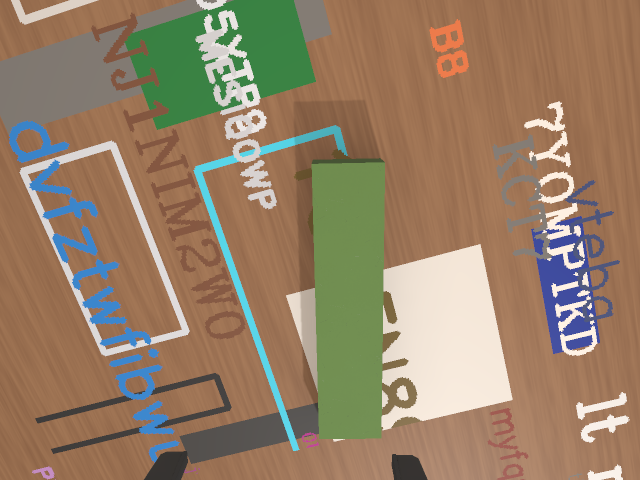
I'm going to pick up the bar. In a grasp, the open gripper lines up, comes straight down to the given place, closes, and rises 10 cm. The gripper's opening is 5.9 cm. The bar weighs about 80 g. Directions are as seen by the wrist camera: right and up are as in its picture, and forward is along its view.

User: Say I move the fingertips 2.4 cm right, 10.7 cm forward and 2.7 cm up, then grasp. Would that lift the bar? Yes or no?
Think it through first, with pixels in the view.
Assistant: Open fingertips: [292, 309] and [407, 310]
Their height above the table: 0.6 cm
Way in: clear.
The fingers overlap it by 1.3 cm from their tips.
Width at the pads: 3.2 cm
Once gripped, the pads press on it head-on.
Weight: about 80 g
Center of mass: [348, 304], 0.4 cm horizontally from the middle of where it's gripped
The pads can hold that.
Answer: Yes
